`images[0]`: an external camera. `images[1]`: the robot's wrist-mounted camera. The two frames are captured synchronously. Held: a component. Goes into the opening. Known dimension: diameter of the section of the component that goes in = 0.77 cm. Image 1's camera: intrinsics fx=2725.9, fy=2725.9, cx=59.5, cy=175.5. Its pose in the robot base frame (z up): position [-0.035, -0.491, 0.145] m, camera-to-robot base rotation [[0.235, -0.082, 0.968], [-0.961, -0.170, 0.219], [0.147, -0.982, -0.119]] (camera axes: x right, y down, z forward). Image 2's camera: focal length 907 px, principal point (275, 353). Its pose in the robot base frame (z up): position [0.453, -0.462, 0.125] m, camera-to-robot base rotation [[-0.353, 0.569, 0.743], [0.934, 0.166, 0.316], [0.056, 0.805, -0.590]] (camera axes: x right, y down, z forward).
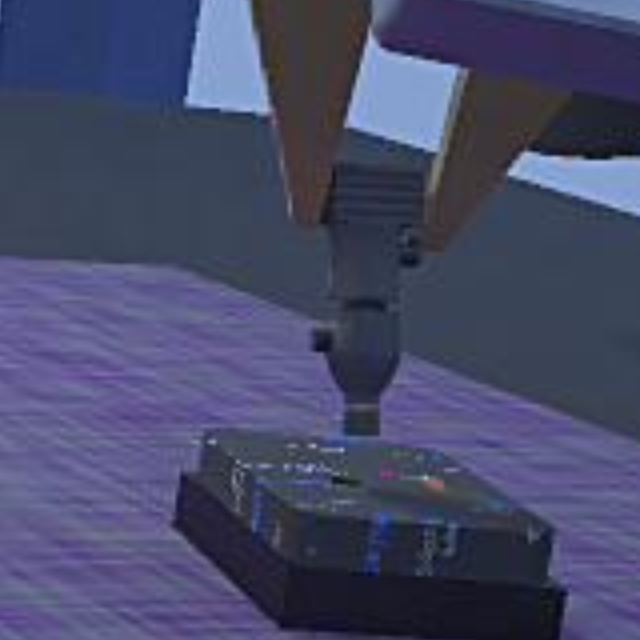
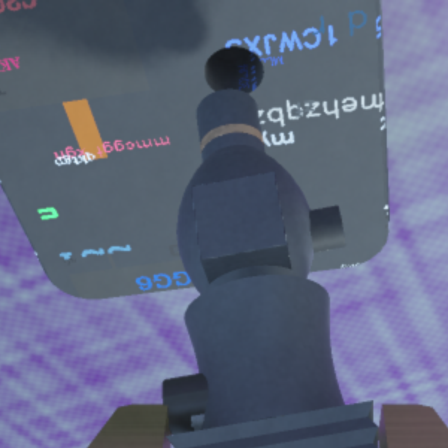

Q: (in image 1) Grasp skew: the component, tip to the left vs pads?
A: no
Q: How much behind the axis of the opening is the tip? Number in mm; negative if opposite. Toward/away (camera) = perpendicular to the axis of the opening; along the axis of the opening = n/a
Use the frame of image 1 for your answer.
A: -2
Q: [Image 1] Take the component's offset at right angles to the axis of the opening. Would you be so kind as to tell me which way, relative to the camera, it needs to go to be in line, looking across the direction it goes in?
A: Away from the camera
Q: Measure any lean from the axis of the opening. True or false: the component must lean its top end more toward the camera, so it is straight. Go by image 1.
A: True
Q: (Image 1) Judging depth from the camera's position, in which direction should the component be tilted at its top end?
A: Toward the camera's position
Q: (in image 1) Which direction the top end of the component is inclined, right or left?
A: It is inclined to the left.
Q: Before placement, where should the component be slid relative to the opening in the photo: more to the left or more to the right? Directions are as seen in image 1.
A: It should be slid more to the left.
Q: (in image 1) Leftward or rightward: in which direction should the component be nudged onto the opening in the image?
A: Leftward
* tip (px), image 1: (361, 435)
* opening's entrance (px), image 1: (345, 481)
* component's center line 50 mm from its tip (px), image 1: (366, 194)
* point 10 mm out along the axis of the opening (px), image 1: (352, 435)
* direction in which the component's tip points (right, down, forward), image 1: [-0.03, 1.00, -0.09]
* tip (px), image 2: (226, 109)
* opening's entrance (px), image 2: (234, 72)
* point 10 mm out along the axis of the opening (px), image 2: (236, 121)
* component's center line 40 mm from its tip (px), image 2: (272, 409)
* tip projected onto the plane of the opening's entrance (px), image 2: (224, 56)
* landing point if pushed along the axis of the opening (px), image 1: (353, 485)
